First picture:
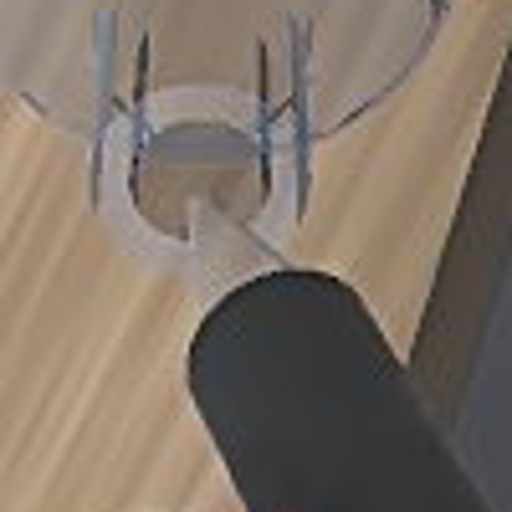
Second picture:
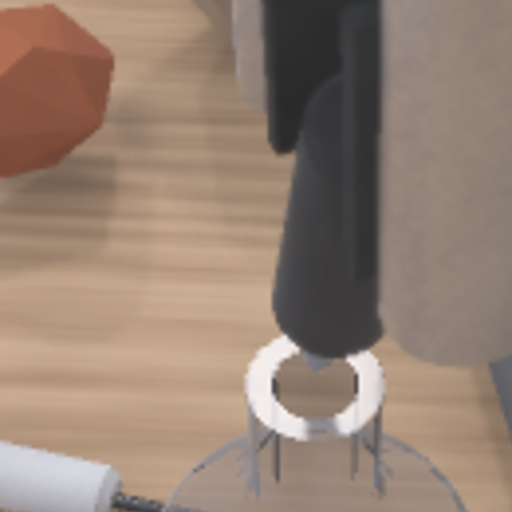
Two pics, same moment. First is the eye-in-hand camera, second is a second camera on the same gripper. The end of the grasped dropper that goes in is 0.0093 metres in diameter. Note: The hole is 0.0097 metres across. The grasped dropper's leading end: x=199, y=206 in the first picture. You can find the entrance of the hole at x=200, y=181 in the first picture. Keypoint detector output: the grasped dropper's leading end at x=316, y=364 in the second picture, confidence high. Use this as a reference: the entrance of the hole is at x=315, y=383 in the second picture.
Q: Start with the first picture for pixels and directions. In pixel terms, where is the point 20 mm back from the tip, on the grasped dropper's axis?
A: x=292, y=375

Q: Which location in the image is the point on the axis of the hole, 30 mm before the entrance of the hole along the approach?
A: x=196, y=449

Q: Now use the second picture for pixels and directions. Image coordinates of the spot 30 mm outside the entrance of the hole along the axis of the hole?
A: x=316, y=198

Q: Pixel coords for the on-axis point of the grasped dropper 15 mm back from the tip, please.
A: x=330, y=311

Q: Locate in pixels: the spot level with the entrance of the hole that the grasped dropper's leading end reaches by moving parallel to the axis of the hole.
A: x=316, y=383

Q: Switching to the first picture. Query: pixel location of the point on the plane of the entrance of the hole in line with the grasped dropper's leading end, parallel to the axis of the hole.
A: x=199, y=179

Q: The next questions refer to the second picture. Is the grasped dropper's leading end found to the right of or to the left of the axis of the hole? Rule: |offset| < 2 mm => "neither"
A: neither

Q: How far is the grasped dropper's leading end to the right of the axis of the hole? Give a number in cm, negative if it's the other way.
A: +0.01

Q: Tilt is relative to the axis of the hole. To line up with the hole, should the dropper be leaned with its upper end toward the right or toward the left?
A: Its upper end should be leaned toward the left.

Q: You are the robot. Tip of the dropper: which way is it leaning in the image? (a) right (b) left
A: b

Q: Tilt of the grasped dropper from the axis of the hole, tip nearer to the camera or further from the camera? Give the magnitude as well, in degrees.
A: 16° further

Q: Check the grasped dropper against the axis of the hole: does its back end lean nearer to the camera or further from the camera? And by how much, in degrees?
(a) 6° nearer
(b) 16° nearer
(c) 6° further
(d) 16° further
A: b

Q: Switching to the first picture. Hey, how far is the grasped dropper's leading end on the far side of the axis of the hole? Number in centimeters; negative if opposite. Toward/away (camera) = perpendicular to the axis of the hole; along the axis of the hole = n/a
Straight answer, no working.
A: -0.01
